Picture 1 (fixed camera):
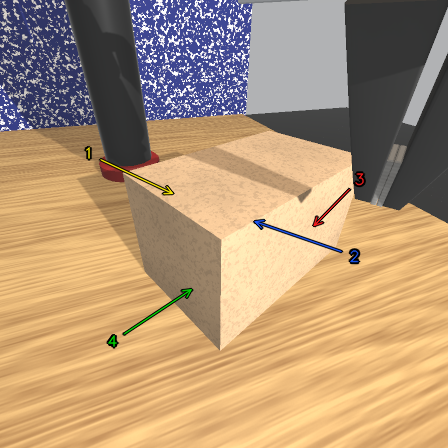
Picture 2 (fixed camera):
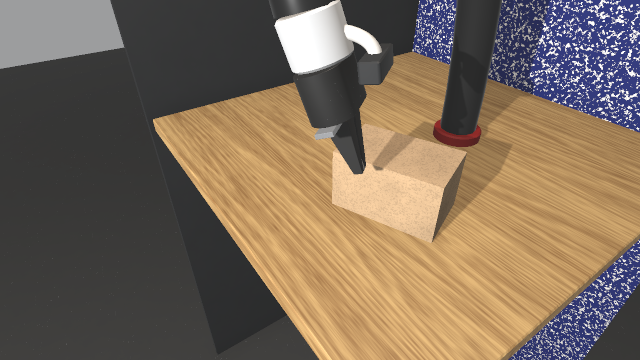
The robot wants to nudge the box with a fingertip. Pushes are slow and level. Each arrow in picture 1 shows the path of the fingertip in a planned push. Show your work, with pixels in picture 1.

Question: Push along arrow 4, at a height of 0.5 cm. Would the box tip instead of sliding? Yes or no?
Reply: Center of mass: [250, 217]
Path: [124, 334] to [191, 289]
The push is 0.5 cm up, and the edge of the base is 8.1 cm past the center of mass.
Tipping takes table friction over about 16.2, and most tables have less.
Answer: No
